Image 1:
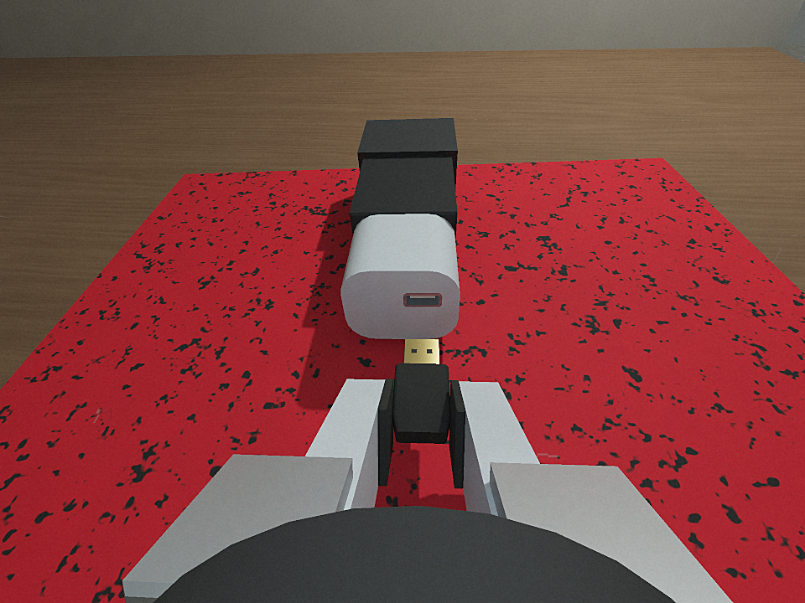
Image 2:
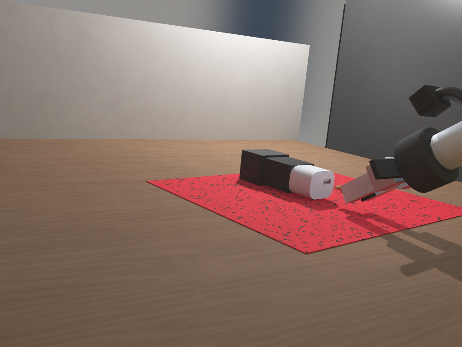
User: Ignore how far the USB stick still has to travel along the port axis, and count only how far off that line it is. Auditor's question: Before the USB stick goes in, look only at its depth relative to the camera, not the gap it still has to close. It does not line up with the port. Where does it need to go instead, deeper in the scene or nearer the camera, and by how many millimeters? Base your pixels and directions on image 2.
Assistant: Nearer the camera, 1 mm
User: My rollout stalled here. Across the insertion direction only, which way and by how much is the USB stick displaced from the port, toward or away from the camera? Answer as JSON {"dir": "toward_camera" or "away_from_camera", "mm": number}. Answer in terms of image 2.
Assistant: {"dir": "away_from_camera", "mm": 1}
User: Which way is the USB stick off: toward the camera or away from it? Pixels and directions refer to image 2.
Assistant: Away from the camera, 1 mm.
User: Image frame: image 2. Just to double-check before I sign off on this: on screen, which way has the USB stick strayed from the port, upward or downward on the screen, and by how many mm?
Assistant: Downward, 3 mm
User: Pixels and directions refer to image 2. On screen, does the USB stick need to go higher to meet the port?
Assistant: Yes
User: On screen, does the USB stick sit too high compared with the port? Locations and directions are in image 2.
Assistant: No
